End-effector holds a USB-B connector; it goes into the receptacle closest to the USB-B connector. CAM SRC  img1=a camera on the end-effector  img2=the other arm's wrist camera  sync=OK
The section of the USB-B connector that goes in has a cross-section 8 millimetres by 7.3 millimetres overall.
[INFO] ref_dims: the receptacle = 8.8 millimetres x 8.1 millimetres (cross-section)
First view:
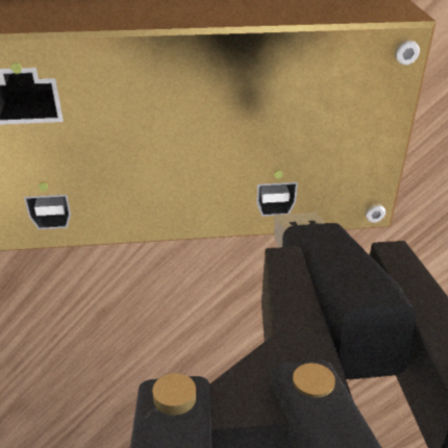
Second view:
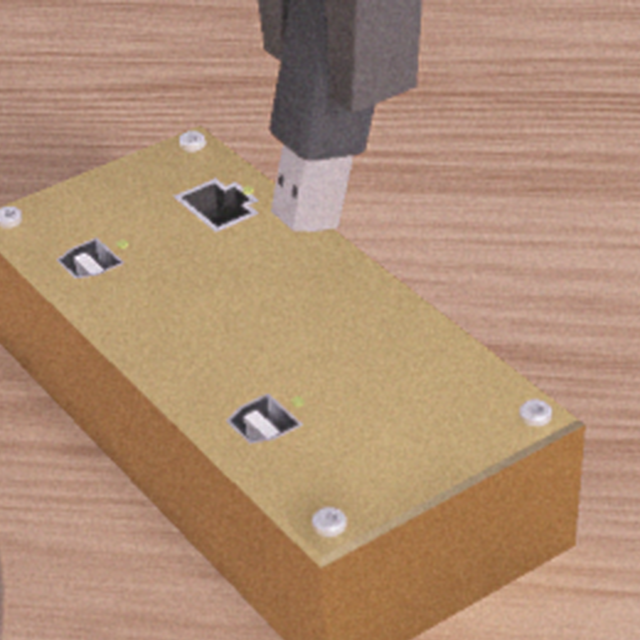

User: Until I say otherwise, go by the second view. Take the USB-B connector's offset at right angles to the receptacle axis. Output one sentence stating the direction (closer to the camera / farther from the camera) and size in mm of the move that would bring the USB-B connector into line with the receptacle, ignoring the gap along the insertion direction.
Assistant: Move it 8.3 mm closer to the camera.

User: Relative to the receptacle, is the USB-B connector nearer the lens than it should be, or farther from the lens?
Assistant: Farther

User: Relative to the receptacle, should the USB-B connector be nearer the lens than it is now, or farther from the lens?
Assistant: Nearer

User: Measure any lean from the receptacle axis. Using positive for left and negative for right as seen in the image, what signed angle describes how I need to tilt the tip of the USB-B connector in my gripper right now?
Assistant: -13.4°

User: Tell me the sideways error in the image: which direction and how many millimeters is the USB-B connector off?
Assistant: Right, 8.4 mm

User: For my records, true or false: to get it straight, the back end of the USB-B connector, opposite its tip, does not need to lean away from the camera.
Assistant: True
